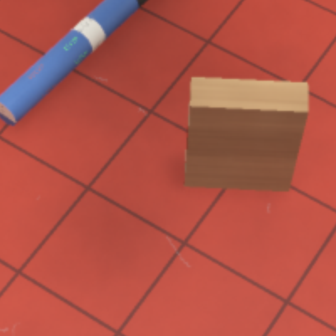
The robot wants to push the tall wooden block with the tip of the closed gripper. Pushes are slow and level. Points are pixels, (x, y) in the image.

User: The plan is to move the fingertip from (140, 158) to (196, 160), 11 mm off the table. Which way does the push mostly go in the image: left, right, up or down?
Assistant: right

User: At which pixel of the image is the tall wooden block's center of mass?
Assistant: (242, 137)

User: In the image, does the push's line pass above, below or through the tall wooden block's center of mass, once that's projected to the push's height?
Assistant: Through it

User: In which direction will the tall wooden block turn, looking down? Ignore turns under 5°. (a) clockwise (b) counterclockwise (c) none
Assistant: c
